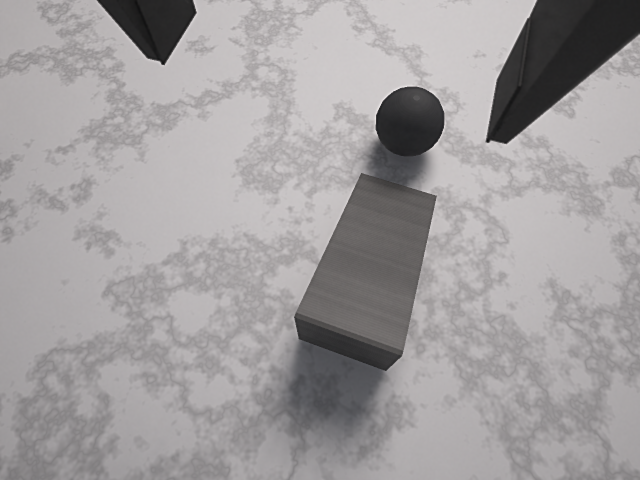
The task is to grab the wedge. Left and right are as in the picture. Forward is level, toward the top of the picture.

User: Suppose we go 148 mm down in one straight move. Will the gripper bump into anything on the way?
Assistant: Yes
